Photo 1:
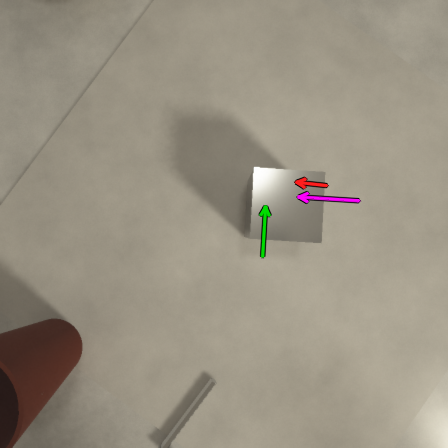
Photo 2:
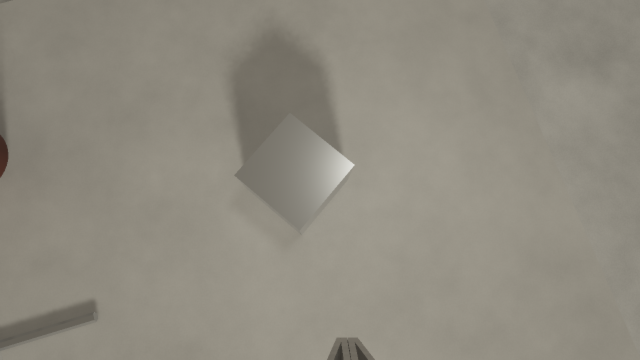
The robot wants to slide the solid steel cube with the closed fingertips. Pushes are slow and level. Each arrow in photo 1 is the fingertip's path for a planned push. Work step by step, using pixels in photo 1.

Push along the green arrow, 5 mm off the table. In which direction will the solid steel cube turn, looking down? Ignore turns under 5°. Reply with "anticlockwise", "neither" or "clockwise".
Center of mass: [279, 208]
Path: [262, 256] to [265, 207]
Looking along the push, its line passes 9 mm left of the center of mass.
Pushing on the left turns it clockwise.
Answer: clockwise
